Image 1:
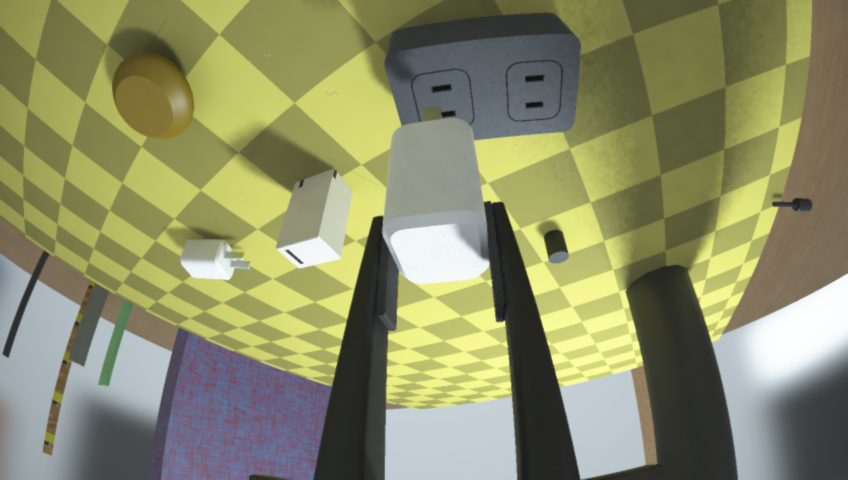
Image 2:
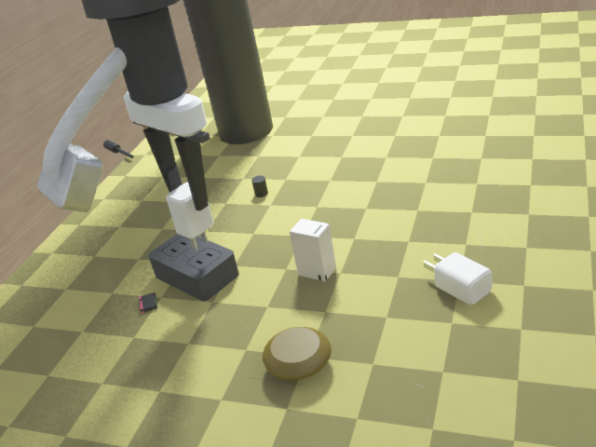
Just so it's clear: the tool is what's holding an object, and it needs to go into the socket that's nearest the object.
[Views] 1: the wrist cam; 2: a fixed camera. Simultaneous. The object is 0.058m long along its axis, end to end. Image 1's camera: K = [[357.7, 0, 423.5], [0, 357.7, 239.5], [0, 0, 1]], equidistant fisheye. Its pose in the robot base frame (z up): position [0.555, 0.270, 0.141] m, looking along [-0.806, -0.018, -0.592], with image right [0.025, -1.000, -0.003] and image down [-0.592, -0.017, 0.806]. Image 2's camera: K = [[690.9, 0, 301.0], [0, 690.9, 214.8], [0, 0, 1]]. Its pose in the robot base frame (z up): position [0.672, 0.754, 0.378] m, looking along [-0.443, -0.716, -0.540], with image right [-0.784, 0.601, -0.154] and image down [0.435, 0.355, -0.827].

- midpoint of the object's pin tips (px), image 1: (434, 122)
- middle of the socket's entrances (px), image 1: (443, 101)
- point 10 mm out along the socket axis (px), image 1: (444, 115)
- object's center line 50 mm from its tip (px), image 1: (438, 233)
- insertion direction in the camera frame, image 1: [0.00, -0.81, 0.59]
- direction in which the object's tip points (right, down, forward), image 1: [0.00, -0.81, 0.59]
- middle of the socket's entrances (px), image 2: (204, 258)
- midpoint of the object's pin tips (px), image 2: (200, 245)
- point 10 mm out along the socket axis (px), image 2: (201, 249)
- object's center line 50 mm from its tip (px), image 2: (186, 198)
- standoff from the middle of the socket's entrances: 17.8 mm
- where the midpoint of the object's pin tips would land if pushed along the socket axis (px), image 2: (204, 261)
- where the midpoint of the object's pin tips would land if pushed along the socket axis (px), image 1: (434, 97)
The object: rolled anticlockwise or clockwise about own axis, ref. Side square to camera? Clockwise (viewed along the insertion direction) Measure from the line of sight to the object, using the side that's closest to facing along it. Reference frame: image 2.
anticlockwise
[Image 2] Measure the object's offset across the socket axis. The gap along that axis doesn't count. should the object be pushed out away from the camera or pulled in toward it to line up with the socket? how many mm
pushed out away from the camera, 4.5 mm
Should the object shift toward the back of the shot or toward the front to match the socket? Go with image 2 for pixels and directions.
Toward the back
